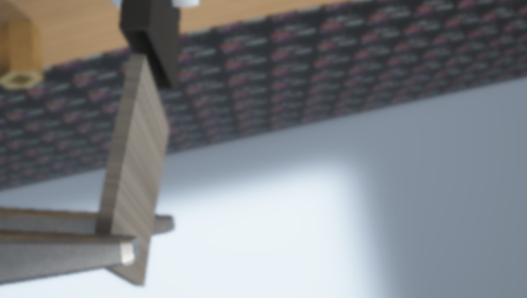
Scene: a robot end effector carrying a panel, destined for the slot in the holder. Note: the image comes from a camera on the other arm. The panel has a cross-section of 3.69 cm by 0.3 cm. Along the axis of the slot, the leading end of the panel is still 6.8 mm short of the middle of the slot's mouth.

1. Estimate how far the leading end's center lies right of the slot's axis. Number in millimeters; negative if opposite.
0.4
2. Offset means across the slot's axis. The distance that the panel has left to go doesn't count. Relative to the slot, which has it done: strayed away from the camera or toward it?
away
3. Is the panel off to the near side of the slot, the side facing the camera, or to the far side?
far
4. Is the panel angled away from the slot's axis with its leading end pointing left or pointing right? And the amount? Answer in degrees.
7.7° right
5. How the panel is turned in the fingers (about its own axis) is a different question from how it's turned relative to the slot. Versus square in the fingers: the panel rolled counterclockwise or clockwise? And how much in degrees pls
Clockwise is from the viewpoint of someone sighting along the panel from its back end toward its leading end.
1.8° counterclockwise
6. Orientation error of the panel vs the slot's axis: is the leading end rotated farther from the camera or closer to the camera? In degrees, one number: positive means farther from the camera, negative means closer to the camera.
8.6
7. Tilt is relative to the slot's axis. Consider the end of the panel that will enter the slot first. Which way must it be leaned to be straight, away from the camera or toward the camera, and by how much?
Toward the camera, 8.6°
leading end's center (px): [152, 95]
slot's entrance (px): [152, 63]
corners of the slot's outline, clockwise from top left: [125, 30], [145, 30], [172, 88], [157, 88]
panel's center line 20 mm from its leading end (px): [137, 177]
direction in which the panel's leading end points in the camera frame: [0.10, -0.92, 0.37]
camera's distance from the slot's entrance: 12.4 cm
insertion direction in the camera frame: [-0.01, -0.98, 0.20]
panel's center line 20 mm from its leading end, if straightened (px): [149, 181]
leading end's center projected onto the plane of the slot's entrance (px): [153, 67]
